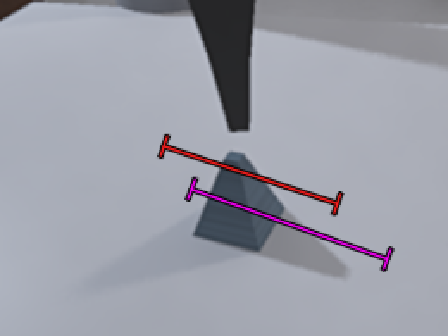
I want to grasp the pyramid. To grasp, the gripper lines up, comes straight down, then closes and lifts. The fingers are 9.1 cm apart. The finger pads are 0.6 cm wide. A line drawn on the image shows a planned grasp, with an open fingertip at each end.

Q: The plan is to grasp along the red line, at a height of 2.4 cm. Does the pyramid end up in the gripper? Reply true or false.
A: true
